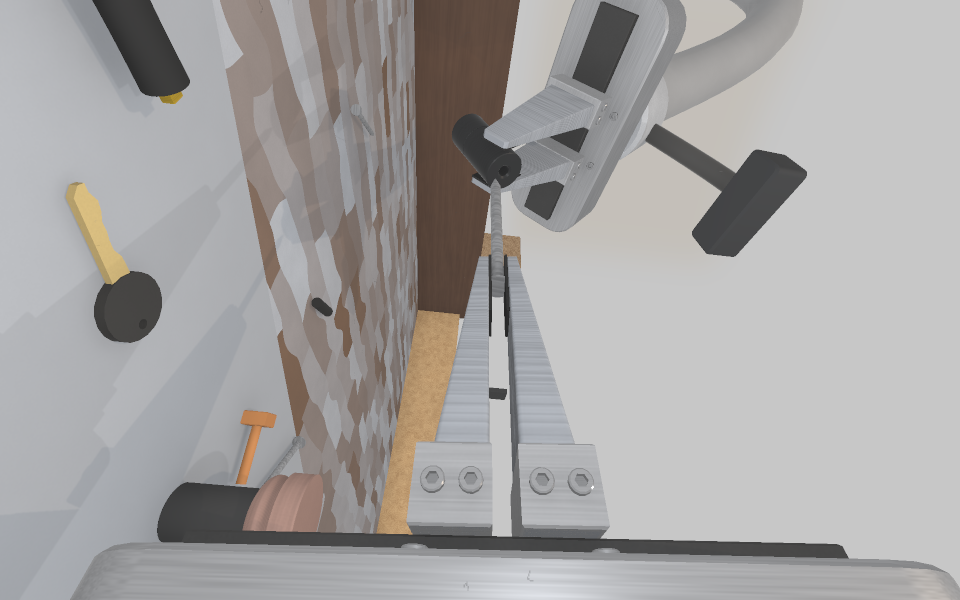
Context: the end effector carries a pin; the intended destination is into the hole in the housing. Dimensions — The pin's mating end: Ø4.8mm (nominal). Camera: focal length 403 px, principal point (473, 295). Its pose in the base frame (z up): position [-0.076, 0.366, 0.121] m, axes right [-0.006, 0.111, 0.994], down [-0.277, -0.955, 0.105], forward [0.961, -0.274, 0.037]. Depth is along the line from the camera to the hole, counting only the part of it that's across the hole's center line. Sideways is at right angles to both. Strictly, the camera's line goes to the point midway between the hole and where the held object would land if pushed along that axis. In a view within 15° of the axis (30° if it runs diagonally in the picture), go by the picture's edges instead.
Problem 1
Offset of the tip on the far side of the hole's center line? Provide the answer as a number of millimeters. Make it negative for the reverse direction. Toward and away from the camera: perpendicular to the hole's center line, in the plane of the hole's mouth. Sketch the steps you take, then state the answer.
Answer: Tip at (495, 179), hole at (504, 171)
Gap along the axis ≈ 3.5 mm
Pushed straight in, it lands at (492, 175)
Its miss has a component of 6.1 px to the near side
Scale that way ≈ 1.43 px/mm
Offset = 6.1 / 1.43 = 4.3 mm
So: -4.3
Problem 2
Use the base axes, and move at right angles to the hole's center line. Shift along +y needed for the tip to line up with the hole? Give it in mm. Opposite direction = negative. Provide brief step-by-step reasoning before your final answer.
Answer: Move right ≈ 5.7 mm, along [-0.06, 0.76, 0.65]
Move to the far side ≈ 4.2 mm, along [0.68, -0.44, 0.58]
y: 5.7 × 0.76 + 4.2 × -0.44 = 2.5 mm
So: 2.5
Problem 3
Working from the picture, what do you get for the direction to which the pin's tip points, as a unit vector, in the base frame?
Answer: [0.86, 0.51, -0.03]
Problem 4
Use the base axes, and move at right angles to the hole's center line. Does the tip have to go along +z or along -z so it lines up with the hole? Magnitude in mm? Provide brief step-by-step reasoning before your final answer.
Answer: Move right ≈ 5.7 mm, along [-0.06, 0.76, 0.65]
Move to the far side ≈ 4.2 mm, along [0.68, -0.44, 0.58]
z: 5.7 × 0.65 + 4.2 × 0.58 = 6.1 mm
So: 6.1 mm +z
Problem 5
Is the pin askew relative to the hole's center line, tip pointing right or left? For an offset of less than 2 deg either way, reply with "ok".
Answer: right
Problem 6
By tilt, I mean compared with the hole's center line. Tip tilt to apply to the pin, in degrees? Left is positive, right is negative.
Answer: +19°
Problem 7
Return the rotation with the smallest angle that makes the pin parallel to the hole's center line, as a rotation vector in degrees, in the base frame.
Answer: [-14, 24, 2]
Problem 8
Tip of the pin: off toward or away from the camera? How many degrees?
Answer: Away, 21°
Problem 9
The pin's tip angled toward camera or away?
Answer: away
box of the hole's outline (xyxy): [499, 166, 509, 177]
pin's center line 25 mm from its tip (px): (496, 208)
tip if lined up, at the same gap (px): (507, 175)
